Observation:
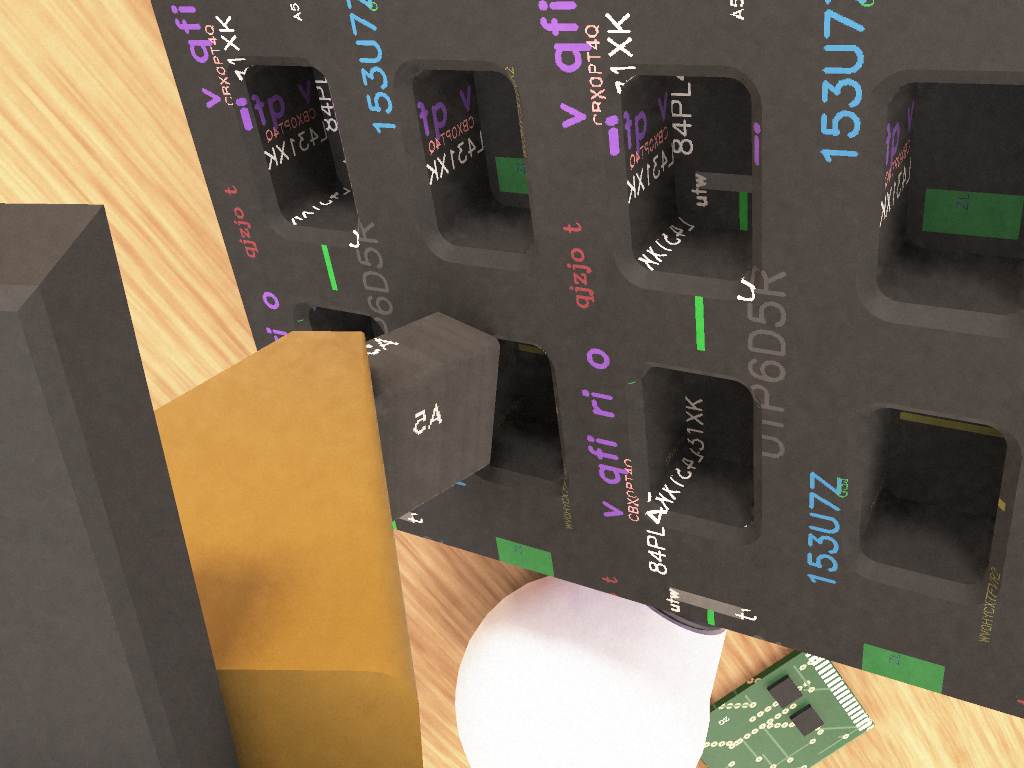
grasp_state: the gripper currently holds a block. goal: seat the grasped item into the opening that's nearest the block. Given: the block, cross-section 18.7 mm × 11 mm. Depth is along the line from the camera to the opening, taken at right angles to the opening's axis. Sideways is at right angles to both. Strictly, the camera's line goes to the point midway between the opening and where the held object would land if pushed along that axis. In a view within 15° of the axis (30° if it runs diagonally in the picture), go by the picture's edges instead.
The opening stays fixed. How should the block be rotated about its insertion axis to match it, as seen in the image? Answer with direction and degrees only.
counterclockwise 9 degrees

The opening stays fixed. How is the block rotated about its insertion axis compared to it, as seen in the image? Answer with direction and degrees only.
clockwise 9 degrees

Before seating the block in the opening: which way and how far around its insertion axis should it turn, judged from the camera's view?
counterclockwise 9°

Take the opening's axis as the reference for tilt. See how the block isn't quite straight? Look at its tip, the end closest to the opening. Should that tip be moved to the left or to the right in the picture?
Left

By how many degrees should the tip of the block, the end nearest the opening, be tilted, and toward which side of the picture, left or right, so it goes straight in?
13° to the left

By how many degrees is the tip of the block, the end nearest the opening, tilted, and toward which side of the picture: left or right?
13° to the right

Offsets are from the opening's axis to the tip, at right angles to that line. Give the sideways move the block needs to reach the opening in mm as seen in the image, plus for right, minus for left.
+6 mm

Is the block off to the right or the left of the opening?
It's off to the left.
